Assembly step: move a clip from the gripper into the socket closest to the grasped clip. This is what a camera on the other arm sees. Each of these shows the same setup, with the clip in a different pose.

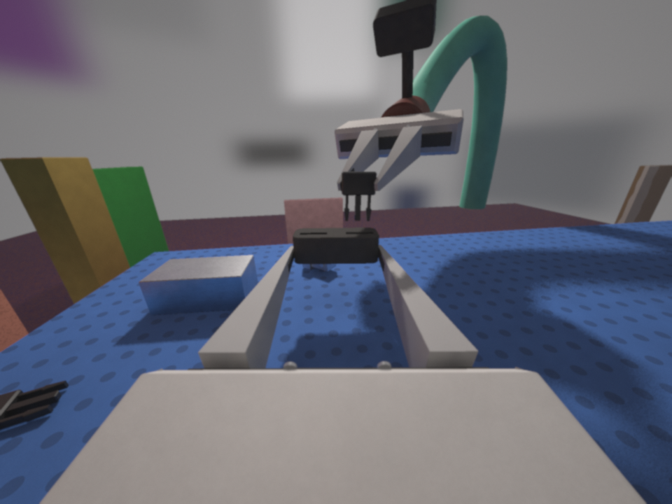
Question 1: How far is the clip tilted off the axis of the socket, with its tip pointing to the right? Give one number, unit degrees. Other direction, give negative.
-1

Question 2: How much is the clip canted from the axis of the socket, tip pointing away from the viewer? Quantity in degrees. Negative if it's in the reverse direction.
1

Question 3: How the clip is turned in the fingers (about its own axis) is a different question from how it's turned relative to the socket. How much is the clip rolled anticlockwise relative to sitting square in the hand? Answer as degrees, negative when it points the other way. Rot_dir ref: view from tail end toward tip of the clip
25
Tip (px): (357, 220)
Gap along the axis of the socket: 10.4 mm

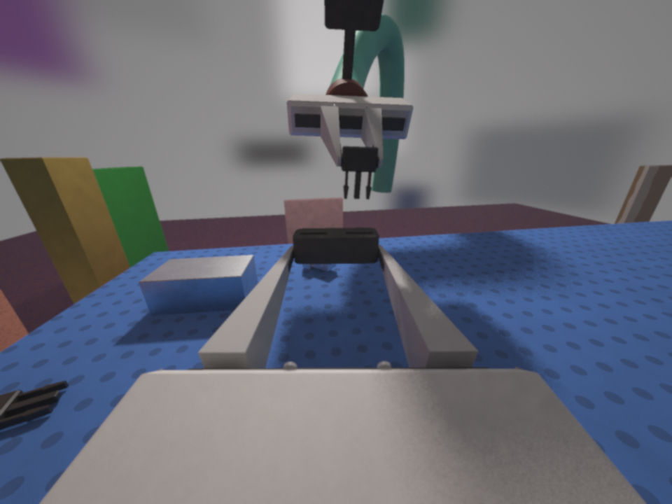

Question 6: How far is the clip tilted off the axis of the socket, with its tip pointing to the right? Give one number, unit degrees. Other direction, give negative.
-3

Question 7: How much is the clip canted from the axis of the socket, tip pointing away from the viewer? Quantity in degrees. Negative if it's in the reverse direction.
3

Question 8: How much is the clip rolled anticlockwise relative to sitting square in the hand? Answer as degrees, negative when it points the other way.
0
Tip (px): (356, 198)
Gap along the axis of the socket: 27.0 mm

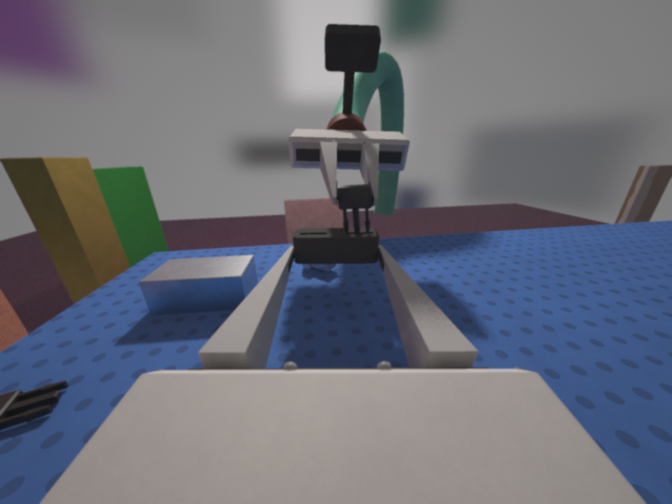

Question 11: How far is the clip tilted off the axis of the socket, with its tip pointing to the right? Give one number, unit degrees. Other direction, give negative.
6

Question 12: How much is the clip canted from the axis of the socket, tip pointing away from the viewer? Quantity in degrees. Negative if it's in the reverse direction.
10

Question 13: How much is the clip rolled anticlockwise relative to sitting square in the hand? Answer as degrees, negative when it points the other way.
-15
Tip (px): (357, 231)
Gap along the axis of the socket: 1.8 mm

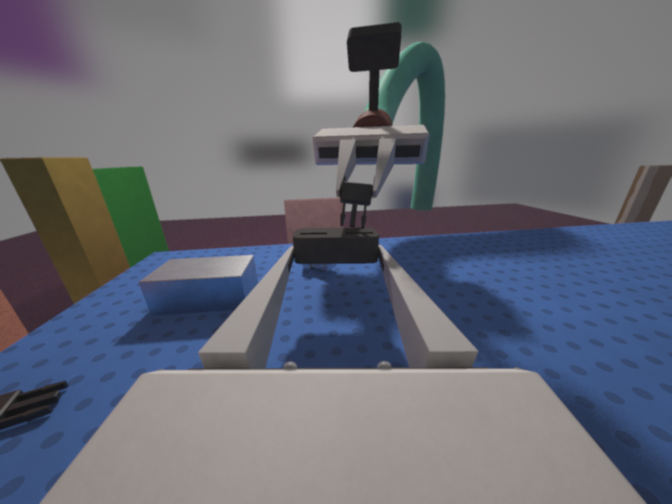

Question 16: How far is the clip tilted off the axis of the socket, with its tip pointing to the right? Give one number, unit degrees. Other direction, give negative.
-6

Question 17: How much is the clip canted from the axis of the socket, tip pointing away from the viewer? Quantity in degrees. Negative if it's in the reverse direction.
-33

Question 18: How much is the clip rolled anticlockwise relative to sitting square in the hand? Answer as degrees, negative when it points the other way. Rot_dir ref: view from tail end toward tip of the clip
6
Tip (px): (352, 226)
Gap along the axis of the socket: 5.4 mm

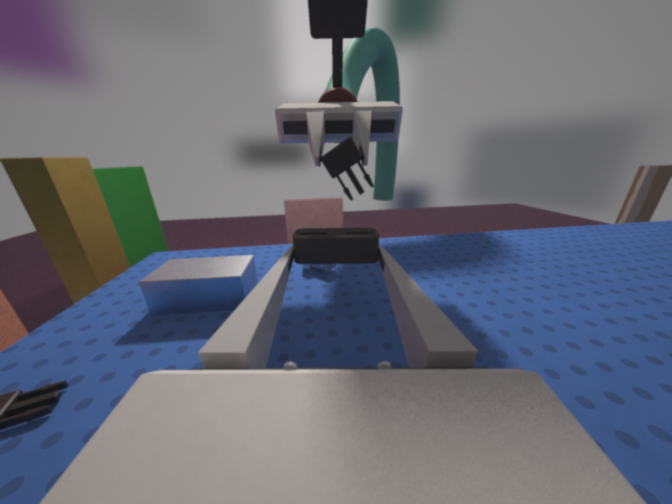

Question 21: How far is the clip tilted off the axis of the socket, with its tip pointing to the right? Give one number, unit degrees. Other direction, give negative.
32

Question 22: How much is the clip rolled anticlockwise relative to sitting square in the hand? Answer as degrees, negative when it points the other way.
0
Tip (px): (362, 193)
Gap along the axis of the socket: 32.2 mm

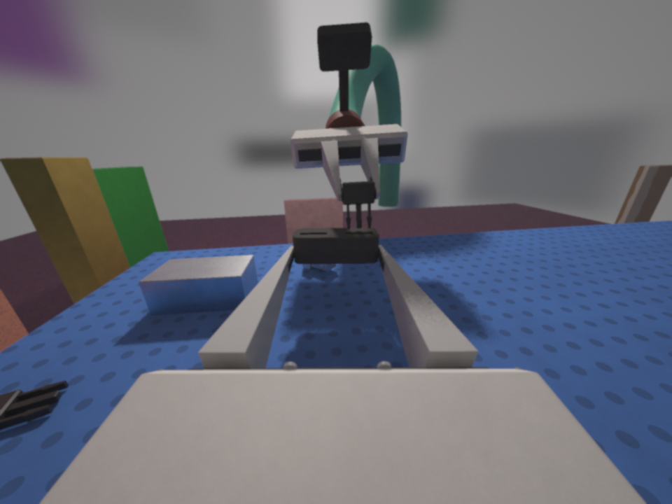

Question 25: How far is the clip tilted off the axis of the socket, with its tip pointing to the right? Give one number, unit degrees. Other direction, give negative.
2

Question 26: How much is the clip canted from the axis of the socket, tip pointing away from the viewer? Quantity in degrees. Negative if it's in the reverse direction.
0

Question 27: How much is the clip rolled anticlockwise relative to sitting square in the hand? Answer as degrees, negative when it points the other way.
0
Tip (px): (358, 227)
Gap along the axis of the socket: 2.5 mm

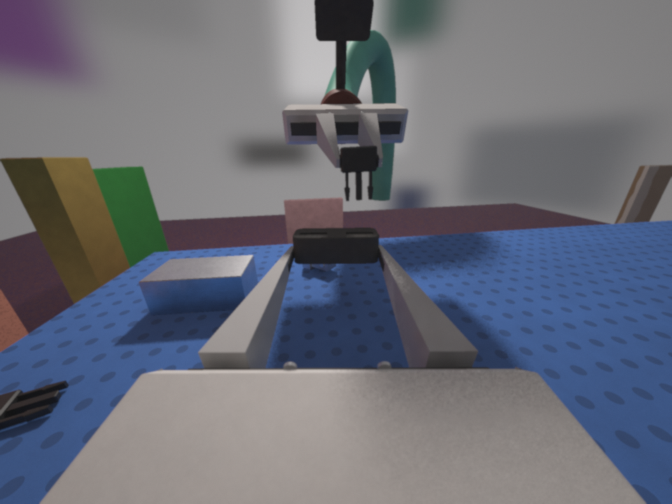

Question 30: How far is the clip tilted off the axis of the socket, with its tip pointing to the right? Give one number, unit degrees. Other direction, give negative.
2

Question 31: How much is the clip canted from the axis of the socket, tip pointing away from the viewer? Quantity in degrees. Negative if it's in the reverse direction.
1

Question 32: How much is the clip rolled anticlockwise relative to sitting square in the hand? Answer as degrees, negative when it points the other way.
0
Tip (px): (358, 199)
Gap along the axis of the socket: 26.9 mm

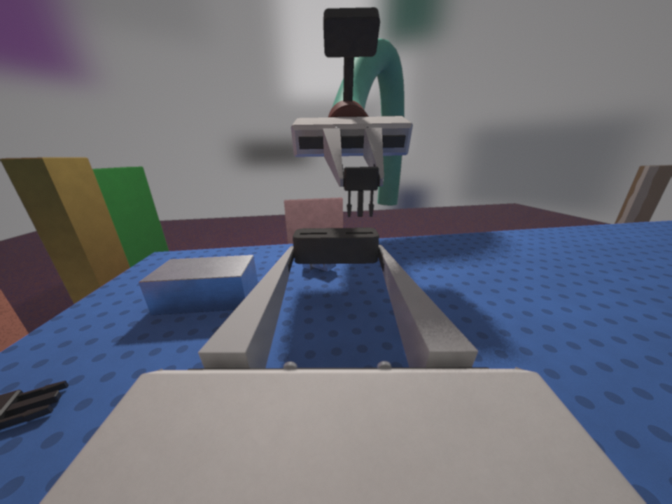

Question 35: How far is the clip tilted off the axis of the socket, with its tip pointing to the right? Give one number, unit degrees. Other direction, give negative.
0

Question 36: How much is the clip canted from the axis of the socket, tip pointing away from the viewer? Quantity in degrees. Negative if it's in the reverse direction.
0

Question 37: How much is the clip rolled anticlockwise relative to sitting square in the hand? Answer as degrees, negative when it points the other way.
0
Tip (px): (359, 216)
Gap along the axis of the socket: 13.6 mm
